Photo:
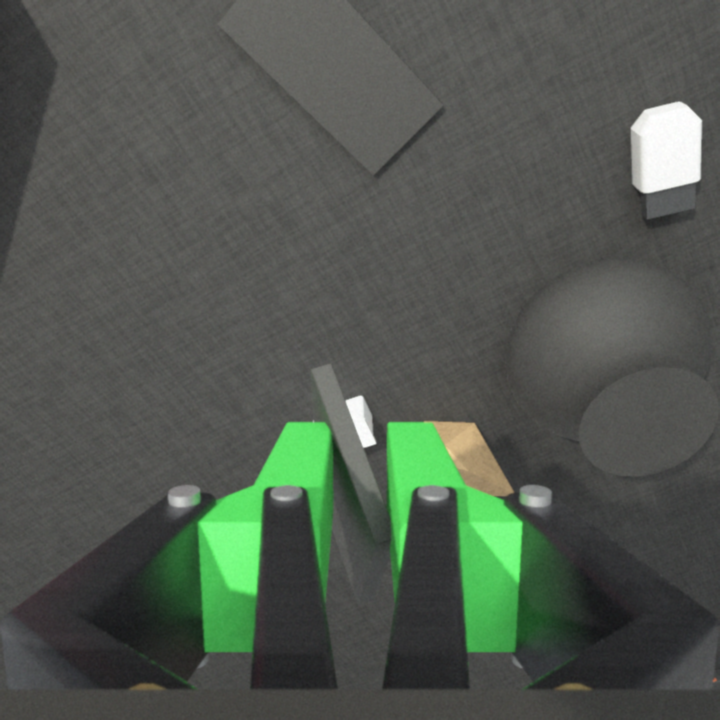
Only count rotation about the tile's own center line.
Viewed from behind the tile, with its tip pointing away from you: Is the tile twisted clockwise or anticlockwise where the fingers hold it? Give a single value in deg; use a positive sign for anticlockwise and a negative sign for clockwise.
20
